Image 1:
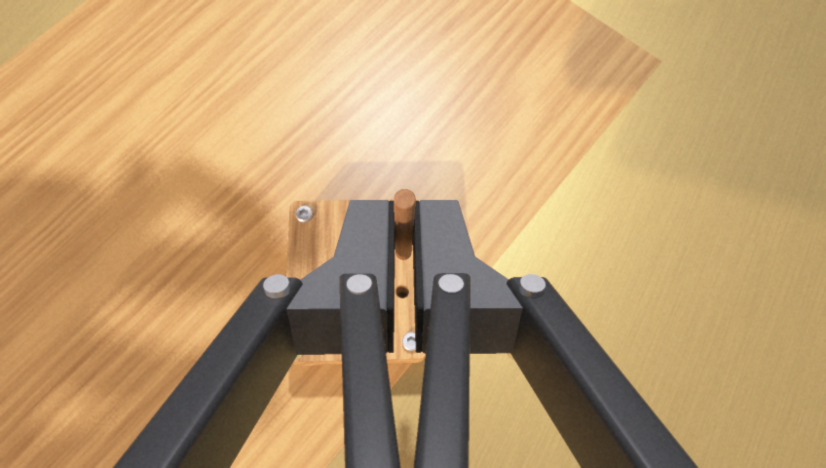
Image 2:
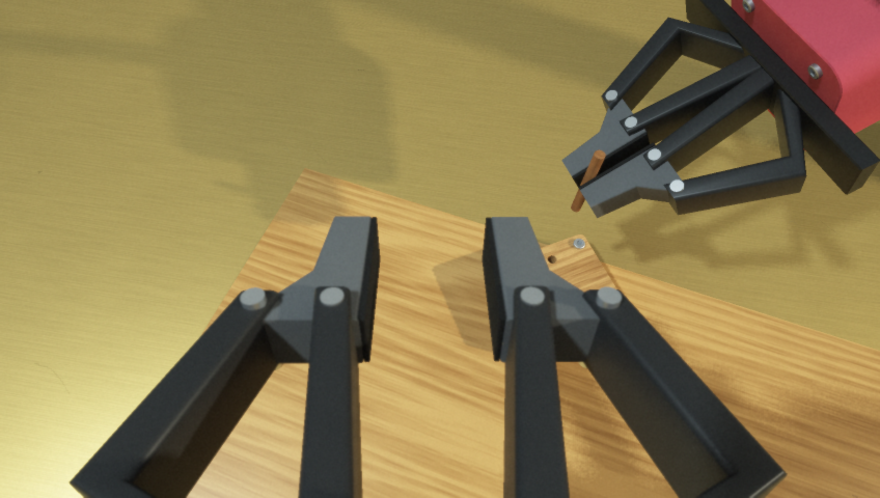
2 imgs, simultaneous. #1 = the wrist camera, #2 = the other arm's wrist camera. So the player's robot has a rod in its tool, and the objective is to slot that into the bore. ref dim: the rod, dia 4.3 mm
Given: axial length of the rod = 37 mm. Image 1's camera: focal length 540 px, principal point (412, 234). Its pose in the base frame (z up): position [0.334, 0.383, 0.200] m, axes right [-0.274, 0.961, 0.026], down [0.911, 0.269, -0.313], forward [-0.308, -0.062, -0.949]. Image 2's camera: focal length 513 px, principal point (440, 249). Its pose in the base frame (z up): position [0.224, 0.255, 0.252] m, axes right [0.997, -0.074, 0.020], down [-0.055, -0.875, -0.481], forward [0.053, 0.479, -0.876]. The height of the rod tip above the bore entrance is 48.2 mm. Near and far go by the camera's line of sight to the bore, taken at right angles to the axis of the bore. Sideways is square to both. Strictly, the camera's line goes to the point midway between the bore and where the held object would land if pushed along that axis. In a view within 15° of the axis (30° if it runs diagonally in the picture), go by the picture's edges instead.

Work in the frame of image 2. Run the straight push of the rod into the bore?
Yes. It's lined up and straight, so guide it straight in.
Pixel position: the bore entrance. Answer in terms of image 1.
(402, 291)
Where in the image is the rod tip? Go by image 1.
(403, 252)
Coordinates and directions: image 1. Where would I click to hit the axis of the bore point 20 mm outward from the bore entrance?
(402, 277)
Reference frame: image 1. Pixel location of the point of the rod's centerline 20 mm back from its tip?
(404, 227)
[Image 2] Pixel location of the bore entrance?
(552, 259)
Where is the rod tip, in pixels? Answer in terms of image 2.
(575, 208)
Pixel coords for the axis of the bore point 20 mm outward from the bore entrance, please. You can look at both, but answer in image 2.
(560, 239)
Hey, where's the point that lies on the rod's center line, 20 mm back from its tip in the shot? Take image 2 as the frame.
(587, 180)
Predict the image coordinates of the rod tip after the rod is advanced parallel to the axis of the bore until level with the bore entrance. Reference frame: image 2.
(552, 259)
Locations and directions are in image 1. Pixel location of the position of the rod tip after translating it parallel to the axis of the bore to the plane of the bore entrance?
(402, 291)
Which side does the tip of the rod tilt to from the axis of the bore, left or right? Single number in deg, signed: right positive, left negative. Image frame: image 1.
0
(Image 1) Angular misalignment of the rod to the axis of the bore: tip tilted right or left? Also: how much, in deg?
0°
